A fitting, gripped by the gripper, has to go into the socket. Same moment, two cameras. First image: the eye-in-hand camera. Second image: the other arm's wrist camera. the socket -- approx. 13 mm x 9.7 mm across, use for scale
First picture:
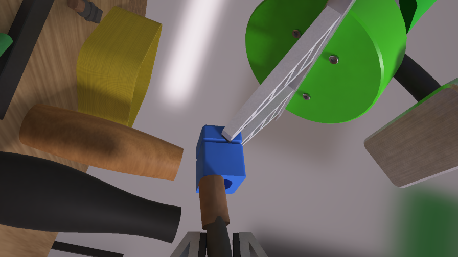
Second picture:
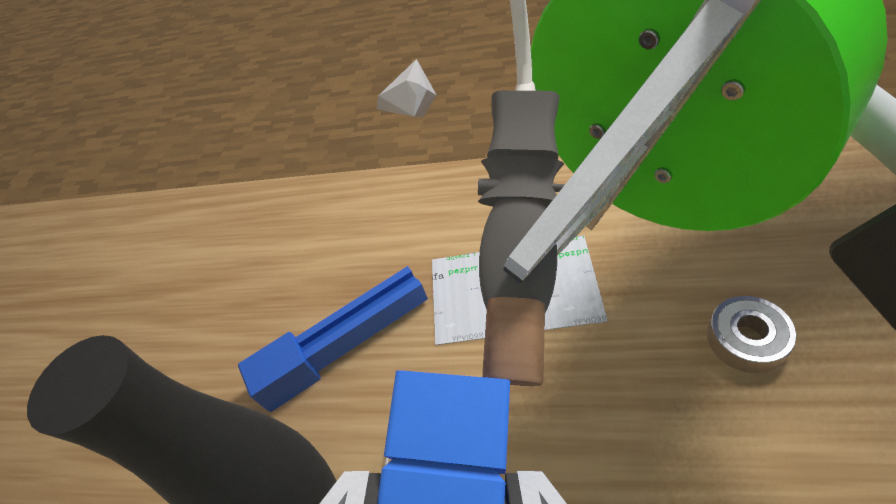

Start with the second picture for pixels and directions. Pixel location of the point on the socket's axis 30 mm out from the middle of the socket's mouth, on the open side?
[468, 243]

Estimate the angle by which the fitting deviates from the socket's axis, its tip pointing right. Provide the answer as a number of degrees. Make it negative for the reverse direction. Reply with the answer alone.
0

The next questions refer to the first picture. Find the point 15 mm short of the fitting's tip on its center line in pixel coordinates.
[215, 222]

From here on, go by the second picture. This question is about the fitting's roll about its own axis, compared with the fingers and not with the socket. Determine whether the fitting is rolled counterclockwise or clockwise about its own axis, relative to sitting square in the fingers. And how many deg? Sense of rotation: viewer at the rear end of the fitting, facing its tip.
12° clockwise

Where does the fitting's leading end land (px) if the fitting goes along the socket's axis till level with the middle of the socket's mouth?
[511, 395]

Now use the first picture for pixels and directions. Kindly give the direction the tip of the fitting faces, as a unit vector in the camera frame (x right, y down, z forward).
[-0.14, -0.84, 0.53]

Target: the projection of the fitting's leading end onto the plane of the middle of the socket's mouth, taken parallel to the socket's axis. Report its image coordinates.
[210, 174]

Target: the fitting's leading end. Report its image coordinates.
[210, 180]

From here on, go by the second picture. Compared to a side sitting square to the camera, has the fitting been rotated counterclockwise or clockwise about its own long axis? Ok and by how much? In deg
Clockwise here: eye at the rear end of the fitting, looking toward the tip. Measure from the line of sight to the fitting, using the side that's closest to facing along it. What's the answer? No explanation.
1° counterclockwise

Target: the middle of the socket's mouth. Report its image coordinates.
[455, 384]

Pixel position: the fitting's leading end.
[512, 382]

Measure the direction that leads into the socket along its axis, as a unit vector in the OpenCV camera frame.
[-0.10, 0.89, -0.43]

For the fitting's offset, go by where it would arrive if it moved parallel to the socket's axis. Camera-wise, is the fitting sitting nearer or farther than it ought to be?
farther

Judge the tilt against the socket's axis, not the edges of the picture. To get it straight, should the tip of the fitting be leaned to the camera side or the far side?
Lean it 5° to the camera side.

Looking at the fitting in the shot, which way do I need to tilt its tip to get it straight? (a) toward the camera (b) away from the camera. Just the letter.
a

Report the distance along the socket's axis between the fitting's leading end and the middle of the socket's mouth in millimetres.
3 mm

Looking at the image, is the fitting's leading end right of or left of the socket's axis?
right

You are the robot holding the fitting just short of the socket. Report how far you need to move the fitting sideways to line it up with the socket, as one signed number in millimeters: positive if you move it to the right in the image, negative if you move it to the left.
-11 mm

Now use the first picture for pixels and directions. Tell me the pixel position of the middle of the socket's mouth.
[219, 185]

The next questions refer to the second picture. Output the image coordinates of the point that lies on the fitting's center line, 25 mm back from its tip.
[517, 264]

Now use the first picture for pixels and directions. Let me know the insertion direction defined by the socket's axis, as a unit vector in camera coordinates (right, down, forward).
[-0.06, -0.83, 0.55]
